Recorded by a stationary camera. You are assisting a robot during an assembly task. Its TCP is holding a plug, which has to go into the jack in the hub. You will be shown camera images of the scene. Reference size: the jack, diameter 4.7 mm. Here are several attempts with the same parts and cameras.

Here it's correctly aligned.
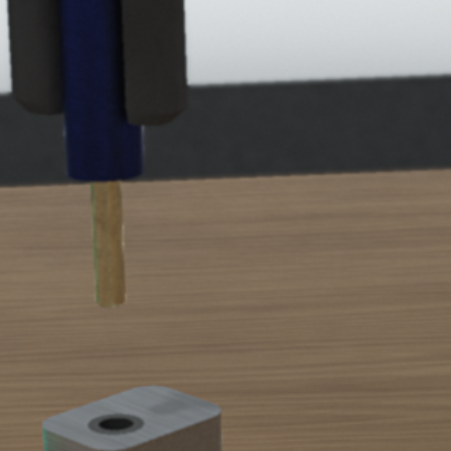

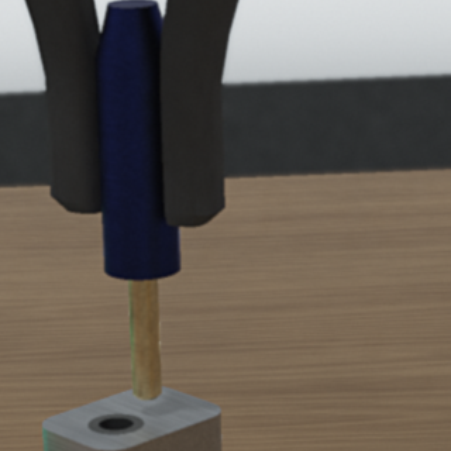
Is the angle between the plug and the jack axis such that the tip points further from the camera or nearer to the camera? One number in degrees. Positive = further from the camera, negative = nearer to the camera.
0
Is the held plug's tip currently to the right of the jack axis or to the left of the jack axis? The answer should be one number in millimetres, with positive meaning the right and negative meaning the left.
4
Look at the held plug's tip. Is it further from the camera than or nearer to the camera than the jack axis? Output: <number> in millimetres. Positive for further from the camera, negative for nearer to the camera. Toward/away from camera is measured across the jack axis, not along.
4
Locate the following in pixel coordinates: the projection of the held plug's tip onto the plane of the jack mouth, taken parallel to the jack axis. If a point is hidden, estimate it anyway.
[148, 413]
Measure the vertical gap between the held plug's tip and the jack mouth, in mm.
2

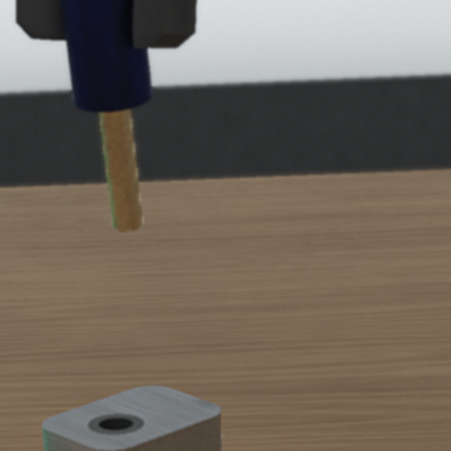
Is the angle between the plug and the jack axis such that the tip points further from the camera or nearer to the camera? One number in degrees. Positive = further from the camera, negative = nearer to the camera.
7
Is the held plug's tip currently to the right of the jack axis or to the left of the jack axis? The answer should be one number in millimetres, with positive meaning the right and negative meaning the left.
3
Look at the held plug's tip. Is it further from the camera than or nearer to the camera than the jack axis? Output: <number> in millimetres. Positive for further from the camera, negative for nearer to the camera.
-1
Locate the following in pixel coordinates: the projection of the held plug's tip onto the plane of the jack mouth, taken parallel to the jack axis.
[136, 425]
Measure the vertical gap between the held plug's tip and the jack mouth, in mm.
27

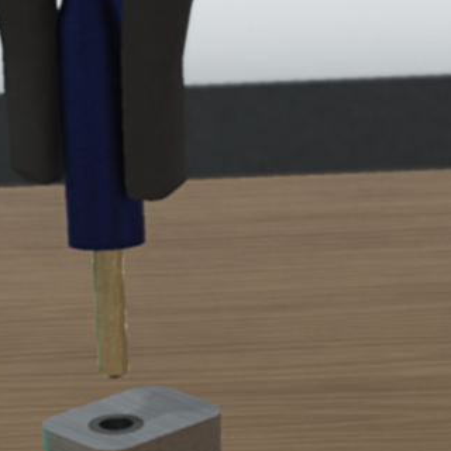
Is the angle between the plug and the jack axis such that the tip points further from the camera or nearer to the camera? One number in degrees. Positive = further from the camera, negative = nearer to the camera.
-5
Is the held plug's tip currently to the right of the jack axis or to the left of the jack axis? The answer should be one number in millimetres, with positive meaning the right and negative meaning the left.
0
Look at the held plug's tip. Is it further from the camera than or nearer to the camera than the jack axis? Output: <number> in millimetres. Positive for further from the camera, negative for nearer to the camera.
0
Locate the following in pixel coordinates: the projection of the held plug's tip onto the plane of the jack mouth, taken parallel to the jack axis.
[116, 424]
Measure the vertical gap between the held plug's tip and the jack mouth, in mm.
7

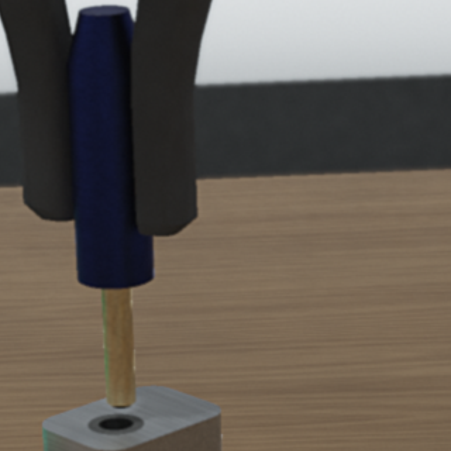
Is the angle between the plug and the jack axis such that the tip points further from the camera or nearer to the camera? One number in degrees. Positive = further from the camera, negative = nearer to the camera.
1
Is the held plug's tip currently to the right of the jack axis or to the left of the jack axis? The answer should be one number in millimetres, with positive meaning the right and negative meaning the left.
1
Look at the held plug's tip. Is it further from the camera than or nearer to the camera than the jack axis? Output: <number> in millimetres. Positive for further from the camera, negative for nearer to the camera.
1
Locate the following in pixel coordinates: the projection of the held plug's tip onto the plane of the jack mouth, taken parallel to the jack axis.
[122, 420]
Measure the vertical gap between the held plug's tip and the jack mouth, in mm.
2

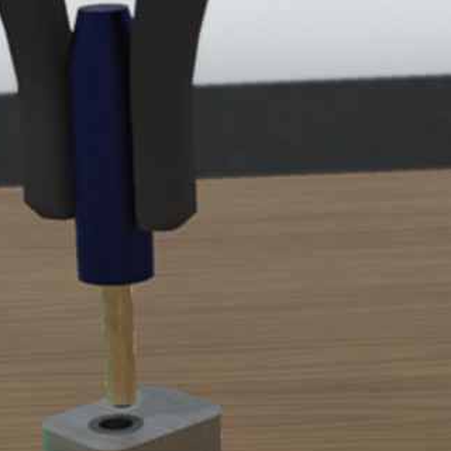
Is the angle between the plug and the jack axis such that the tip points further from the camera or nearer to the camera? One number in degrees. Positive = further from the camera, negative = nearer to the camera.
-1
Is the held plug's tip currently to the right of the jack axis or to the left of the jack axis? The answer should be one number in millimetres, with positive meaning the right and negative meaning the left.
1
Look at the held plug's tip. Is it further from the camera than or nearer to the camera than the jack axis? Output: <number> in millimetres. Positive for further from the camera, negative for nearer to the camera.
2
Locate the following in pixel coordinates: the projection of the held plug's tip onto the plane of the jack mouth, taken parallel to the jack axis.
[123, 419]
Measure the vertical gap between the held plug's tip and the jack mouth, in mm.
2
